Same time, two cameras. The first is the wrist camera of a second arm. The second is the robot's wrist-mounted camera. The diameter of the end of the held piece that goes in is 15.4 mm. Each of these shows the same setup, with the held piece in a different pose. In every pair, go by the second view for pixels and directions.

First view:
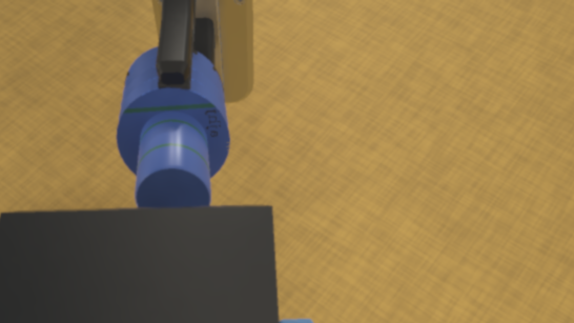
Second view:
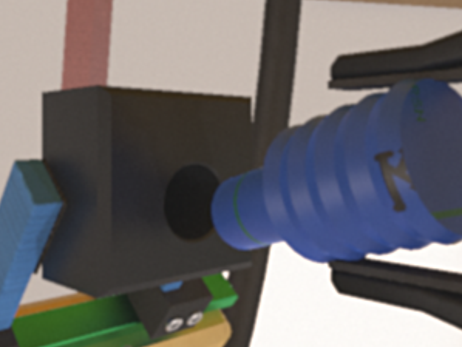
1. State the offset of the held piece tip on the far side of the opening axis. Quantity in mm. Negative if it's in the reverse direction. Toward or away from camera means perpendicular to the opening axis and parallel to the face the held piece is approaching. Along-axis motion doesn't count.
1.0
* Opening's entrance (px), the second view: [196, 202]
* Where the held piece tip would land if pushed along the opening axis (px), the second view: [198, 208]

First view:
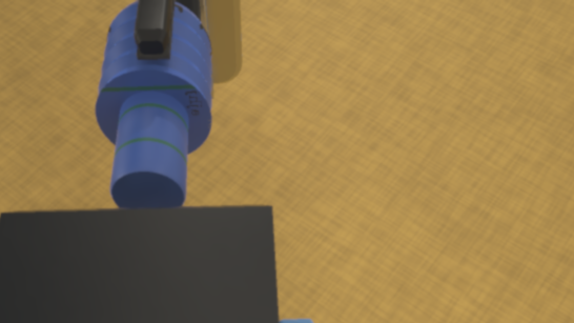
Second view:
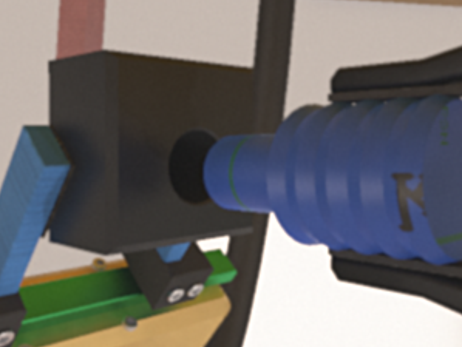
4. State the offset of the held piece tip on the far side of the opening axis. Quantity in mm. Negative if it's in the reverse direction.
-4.6
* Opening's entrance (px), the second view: [199, 166]
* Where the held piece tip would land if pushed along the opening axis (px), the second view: [184, 169]

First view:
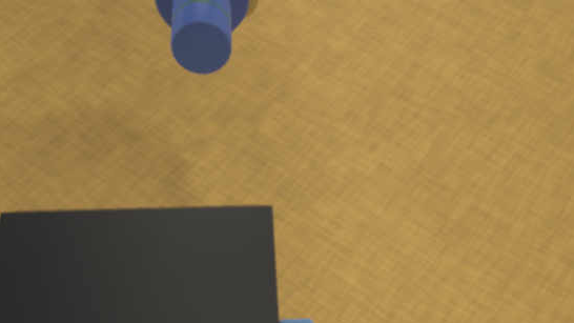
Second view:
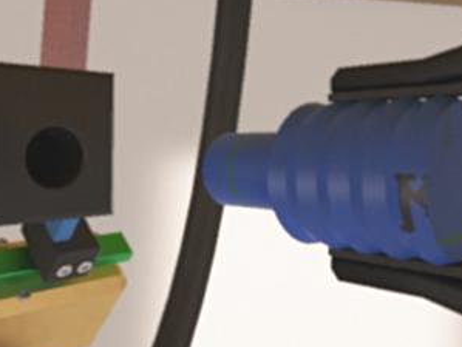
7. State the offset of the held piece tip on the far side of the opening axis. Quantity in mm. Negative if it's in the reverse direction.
5.1
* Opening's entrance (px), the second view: [56, 157]
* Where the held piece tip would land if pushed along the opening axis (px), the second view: [73, 158]

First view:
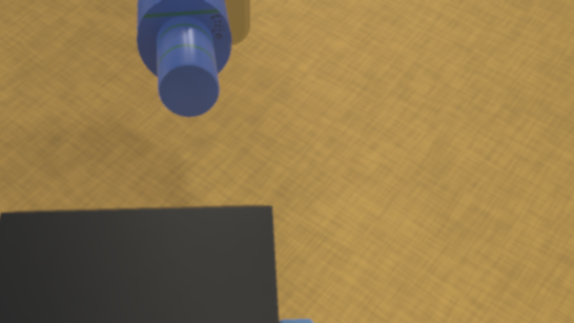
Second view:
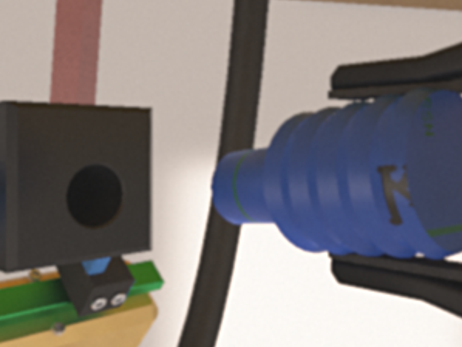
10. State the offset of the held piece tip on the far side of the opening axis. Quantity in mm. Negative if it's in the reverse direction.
1.1
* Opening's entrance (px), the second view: [96, 195]
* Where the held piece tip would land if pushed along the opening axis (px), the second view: [102, 177]

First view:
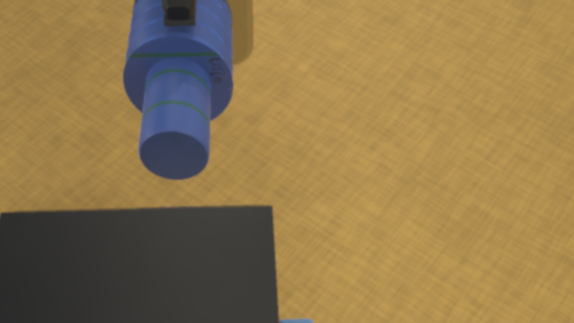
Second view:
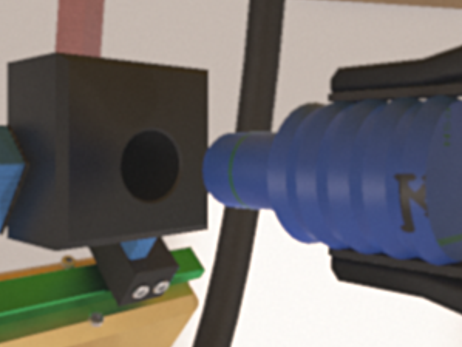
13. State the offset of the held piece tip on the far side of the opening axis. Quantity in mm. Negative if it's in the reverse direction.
0.0
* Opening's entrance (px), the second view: [152, 165]
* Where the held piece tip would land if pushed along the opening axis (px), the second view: [152, 165]

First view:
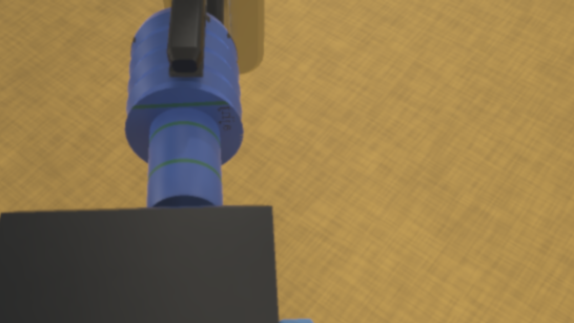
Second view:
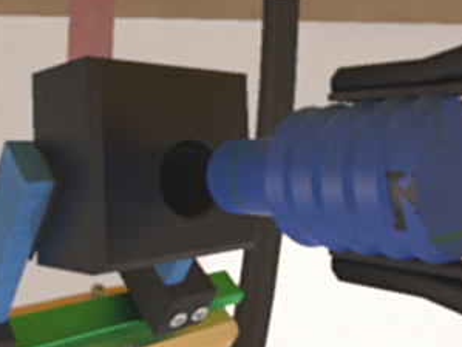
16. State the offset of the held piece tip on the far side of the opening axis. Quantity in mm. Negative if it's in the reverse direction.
3.1
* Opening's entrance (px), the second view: [193, 178]
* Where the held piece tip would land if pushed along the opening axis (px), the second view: [203, 176]
